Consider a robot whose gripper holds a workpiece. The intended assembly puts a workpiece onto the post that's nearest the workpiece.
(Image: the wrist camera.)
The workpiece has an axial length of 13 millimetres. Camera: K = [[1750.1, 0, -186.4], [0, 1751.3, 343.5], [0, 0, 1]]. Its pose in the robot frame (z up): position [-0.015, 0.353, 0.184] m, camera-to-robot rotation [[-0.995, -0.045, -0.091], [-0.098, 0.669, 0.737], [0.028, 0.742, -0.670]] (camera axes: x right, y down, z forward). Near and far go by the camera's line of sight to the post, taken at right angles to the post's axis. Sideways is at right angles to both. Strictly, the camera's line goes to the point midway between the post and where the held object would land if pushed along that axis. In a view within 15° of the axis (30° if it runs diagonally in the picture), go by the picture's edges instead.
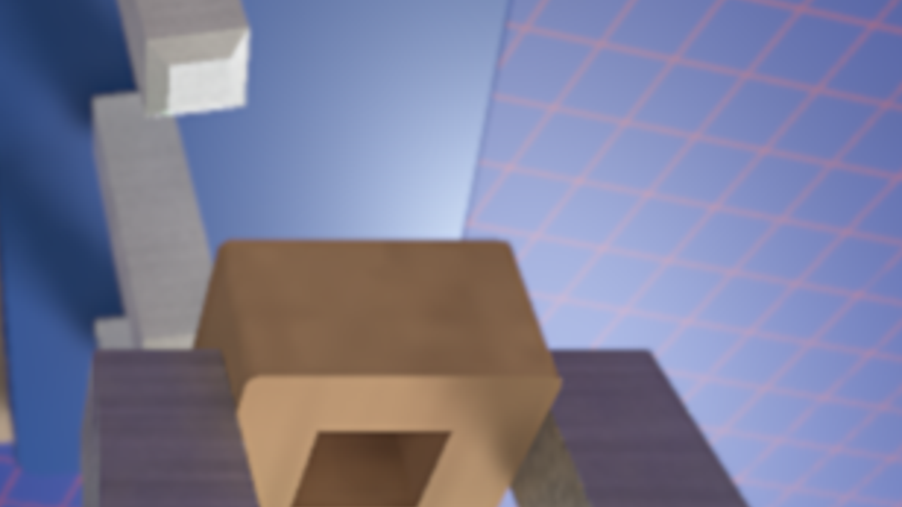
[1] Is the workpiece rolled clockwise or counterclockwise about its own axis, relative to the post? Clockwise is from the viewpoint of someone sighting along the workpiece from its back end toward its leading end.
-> clockwise
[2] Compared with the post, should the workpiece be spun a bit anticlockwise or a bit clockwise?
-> anticlockwise
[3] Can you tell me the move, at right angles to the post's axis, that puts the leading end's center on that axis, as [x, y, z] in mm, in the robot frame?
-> [4.8, 1.2, 0.0]
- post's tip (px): (199,85)
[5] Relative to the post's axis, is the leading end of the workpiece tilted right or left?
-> right
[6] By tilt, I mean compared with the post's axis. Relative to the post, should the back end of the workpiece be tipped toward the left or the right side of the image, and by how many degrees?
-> Toward the right side, 2.0 degrees
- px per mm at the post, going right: 11.4
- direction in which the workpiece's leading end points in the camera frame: [0.00, -0.76, 0.65]
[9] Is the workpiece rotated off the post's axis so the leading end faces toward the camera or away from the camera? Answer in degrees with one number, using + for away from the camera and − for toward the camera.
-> -0.6
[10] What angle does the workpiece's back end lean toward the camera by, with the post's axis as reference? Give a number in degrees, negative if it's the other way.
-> -0.6
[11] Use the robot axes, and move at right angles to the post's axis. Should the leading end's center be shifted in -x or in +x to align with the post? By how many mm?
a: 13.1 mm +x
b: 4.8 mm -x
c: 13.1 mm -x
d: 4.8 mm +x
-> d
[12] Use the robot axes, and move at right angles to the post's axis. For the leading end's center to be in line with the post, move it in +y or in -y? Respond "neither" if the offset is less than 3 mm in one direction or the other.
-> neither
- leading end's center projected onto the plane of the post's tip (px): (254,78)
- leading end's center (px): (333,333)
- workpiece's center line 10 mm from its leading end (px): (359,435)
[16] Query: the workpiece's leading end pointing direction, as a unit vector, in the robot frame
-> [-0.03, -0.03, -1.00]
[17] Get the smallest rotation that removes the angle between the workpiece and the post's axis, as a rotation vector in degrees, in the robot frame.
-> [1, -1, 0]
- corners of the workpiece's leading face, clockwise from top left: (218,236), (514,236), (434,420), (172,419)
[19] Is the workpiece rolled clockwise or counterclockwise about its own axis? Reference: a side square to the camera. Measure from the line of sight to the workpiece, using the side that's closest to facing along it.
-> clockwise
